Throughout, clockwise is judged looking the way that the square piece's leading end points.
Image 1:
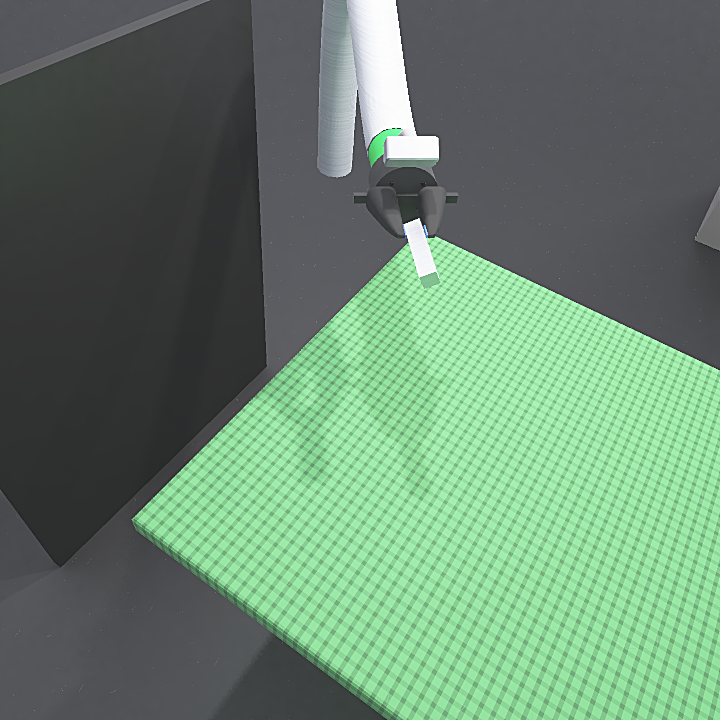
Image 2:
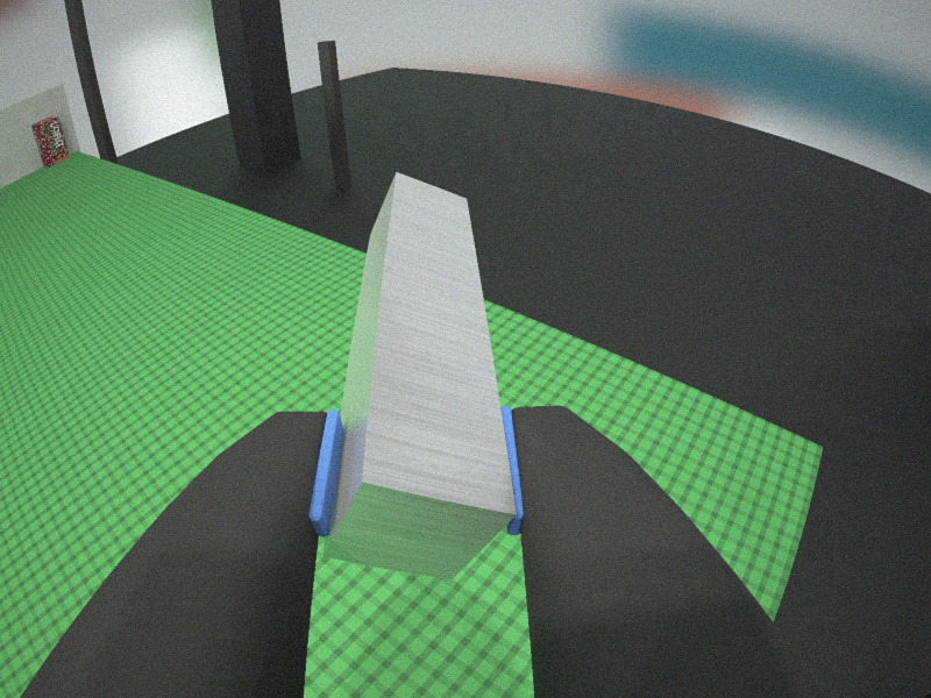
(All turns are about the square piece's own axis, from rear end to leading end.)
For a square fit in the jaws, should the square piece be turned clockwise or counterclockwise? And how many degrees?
25° counterclockwise
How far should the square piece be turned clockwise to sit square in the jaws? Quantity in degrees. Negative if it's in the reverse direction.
-25
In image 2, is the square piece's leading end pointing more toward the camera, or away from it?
Away
